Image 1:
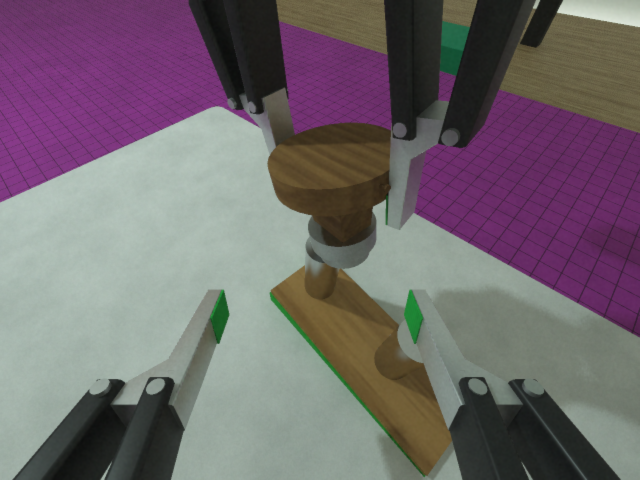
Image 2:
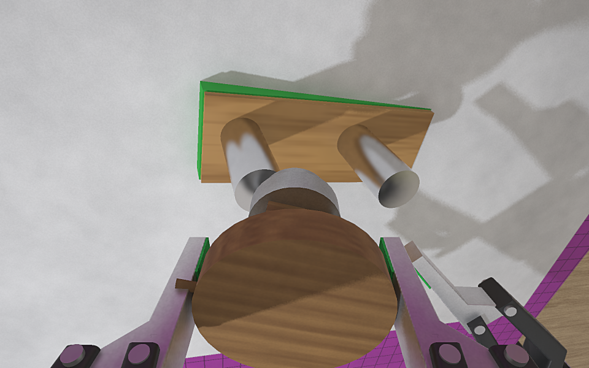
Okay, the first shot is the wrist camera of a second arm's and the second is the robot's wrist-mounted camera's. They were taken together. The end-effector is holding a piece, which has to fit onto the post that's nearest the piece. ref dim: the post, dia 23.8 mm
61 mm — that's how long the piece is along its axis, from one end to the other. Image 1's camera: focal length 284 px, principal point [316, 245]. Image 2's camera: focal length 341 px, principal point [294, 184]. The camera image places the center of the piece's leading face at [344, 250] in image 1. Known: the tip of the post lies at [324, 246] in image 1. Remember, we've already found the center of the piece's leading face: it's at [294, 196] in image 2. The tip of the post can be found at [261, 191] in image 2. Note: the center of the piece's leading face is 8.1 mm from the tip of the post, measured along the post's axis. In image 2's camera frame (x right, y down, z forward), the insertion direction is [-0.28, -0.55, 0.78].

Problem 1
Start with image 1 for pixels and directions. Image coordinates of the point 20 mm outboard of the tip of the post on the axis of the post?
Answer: [327, 226]

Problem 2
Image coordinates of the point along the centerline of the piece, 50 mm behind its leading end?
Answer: [336, 173]

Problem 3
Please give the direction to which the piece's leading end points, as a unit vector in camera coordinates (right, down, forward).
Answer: [0.15, 0.71, 0.69]

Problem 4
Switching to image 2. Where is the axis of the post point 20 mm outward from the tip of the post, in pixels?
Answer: [271, 220]

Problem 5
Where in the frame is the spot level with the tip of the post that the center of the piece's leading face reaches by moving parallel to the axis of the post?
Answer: [289, 185]

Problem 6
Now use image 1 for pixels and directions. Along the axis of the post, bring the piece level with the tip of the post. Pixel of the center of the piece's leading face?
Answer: [342, 257]

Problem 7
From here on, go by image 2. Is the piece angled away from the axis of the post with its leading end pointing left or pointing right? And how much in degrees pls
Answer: Right, 15°

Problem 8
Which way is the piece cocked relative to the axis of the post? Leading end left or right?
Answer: Right

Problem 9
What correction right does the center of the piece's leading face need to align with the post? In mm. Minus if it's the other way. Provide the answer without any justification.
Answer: -12.8

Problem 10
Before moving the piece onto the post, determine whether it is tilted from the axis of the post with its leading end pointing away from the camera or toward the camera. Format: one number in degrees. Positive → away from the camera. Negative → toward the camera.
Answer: 8

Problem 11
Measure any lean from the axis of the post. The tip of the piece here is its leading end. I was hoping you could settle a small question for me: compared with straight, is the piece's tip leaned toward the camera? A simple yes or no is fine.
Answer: No

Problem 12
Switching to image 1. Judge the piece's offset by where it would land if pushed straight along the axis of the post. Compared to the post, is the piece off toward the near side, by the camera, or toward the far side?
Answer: Toward the near side, 5.4 mm.

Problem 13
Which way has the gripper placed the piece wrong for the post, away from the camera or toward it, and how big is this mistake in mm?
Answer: Toward the camera, 5.4 mm.

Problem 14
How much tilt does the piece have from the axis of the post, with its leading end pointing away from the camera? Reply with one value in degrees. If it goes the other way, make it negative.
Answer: -10
